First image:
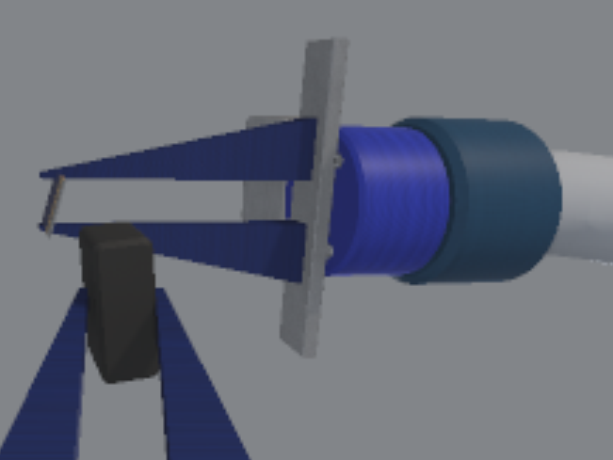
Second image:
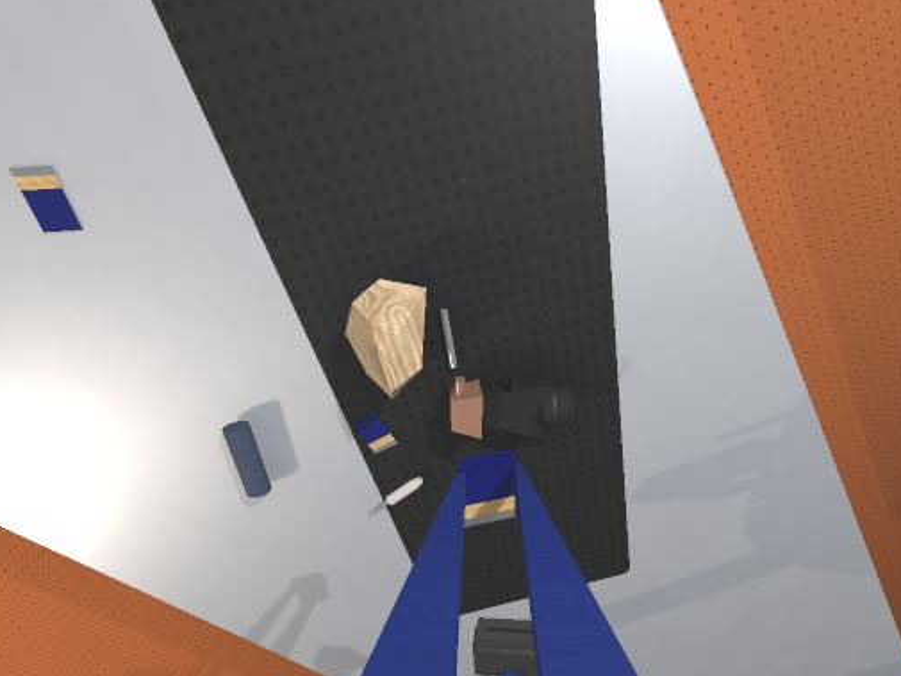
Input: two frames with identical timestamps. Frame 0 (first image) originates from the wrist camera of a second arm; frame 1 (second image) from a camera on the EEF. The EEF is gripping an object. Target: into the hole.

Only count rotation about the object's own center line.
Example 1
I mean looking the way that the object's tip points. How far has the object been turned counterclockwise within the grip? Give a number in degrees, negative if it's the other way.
14.2

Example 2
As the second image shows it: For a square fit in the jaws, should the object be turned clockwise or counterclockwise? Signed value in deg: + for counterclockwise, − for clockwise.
-14.2

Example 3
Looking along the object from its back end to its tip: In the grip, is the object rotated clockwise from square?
No
